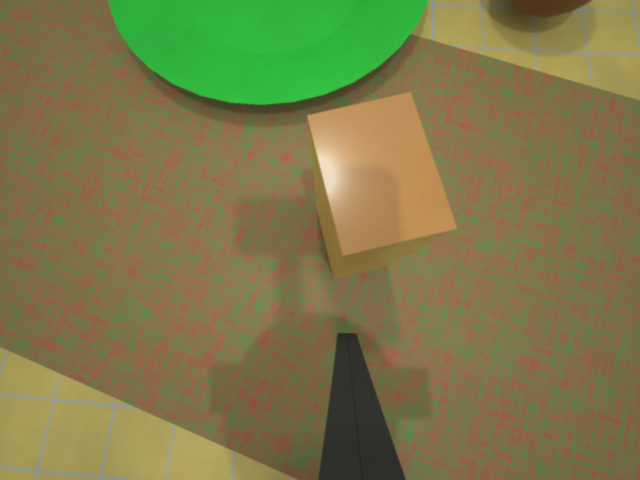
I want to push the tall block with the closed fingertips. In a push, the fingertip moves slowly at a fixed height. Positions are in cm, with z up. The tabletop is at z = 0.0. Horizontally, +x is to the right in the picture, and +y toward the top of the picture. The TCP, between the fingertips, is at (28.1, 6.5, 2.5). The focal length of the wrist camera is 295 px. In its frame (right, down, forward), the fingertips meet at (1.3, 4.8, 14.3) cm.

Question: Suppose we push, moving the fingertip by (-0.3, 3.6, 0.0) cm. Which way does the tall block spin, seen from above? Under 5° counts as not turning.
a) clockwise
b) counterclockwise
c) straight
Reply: a
